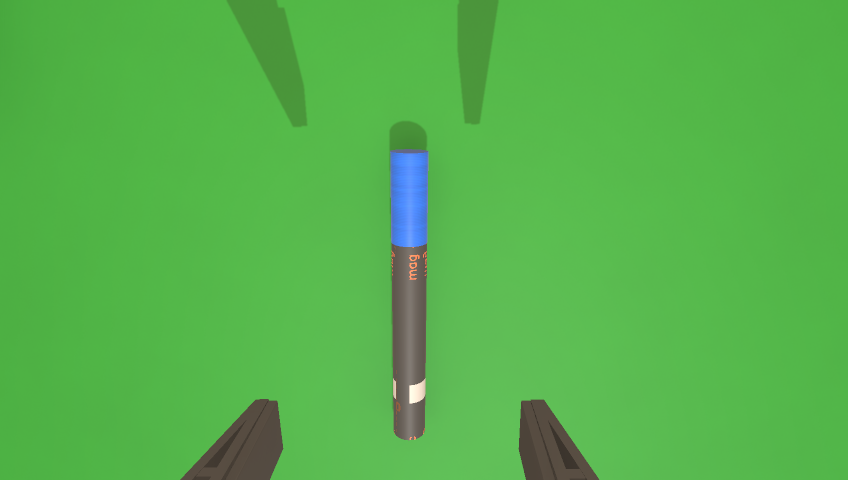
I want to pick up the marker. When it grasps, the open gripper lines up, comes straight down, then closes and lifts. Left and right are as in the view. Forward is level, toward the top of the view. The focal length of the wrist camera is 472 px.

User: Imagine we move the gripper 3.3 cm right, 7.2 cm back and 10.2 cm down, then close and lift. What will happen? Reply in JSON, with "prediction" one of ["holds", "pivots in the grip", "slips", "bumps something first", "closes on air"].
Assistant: {"prediction": "bumps something first"}

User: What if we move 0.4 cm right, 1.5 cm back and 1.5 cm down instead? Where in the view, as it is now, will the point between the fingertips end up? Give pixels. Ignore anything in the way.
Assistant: (415, 434)

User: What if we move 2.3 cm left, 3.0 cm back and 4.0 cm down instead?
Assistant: (345, 420)
